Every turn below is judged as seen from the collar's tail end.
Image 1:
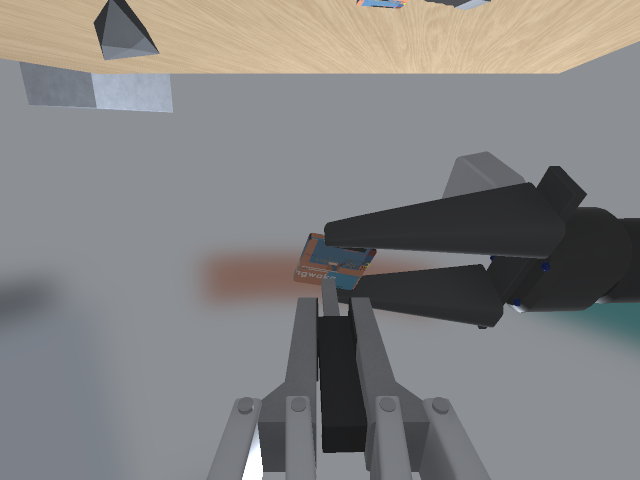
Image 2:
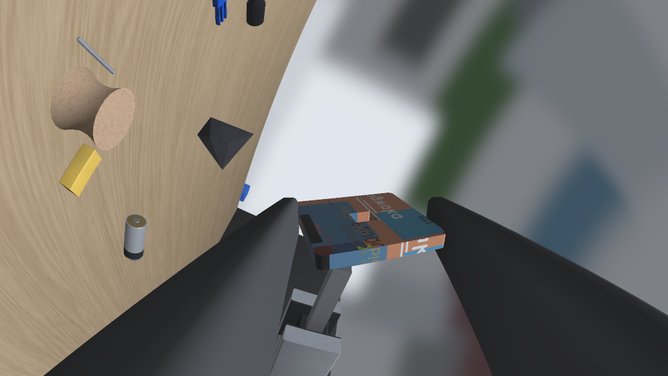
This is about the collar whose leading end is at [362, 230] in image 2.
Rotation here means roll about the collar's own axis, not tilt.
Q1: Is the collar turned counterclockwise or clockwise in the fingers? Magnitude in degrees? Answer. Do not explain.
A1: 16° counterclockwise

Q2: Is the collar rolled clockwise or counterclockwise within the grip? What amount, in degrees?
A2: 16° counterclockwise
